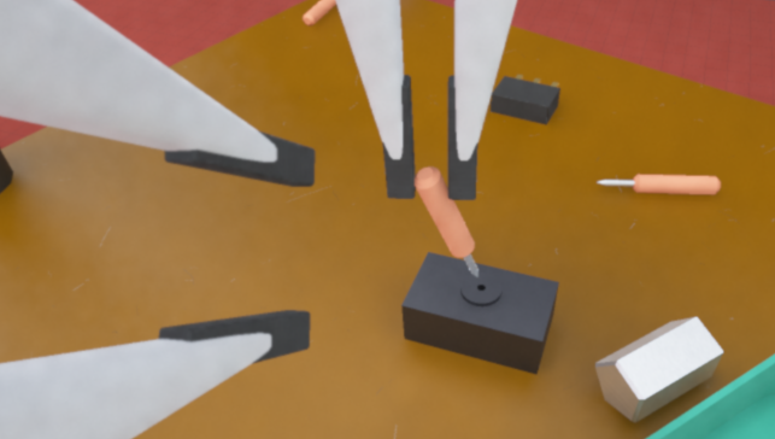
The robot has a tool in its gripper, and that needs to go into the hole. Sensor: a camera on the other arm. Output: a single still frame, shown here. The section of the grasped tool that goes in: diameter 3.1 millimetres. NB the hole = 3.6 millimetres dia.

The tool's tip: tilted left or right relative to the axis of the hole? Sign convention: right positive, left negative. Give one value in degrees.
17.3

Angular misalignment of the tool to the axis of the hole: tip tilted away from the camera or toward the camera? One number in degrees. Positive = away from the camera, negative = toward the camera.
10.0

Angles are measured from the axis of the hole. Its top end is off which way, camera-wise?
Toward the camera.

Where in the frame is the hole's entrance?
(481, 287)

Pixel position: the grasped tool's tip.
(478, 277)

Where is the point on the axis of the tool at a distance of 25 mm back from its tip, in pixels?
(459, 241)

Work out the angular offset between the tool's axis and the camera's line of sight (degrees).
36.9

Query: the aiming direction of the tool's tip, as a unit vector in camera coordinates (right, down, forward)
[0.33, 0.57, 0.75]

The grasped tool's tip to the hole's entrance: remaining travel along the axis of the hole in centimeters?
0.80 cm

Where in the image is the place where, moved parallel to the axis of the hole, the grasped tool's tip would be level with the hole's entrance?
(477, 290)

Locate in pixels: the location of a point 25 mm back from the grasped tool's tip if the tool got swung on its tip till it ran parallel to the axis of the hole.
(480, 232)

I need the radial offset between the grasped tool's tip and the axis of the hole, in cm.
0.24
